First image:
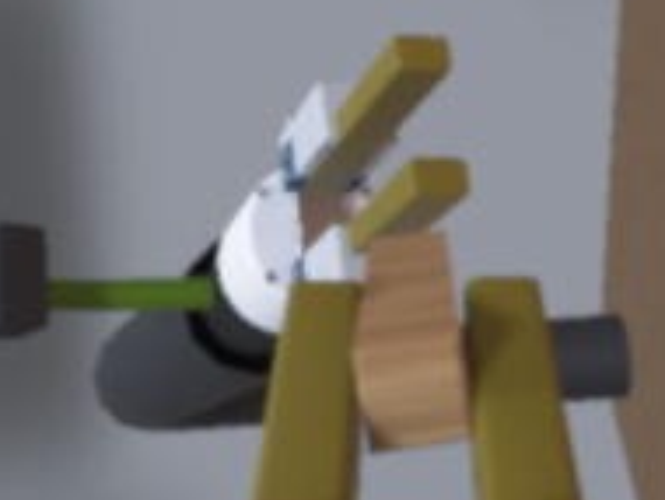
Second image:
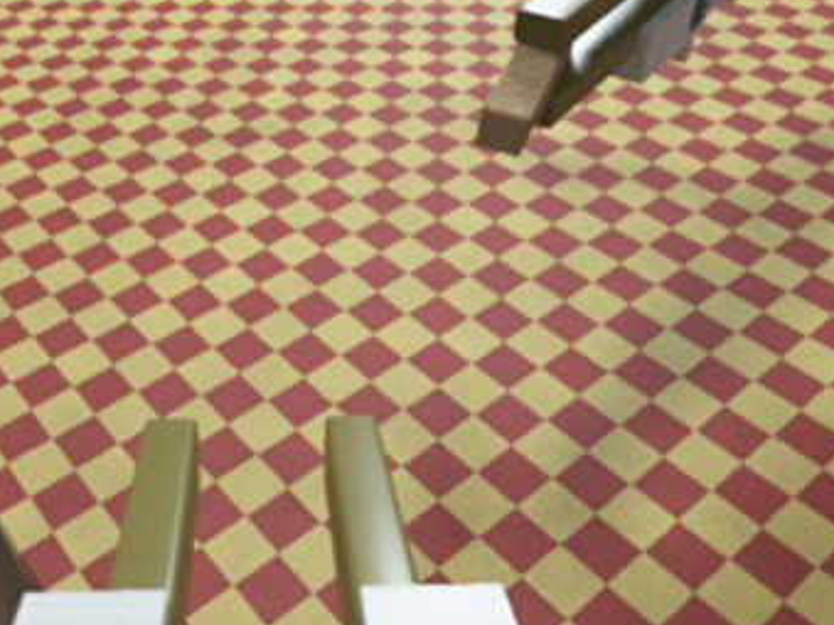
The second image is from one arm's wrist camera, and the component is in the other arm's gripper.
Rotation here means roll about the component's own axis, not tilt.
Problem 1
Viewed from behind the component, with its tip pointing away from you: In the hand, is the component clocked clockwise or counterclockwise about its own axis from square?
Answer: Counterclockwise
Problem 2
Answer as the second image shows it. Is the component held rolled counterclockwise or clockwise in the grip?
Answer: Clockwise
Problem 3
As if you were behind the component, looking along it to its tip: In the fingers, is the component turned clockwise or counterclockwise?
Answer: Counterclockwise
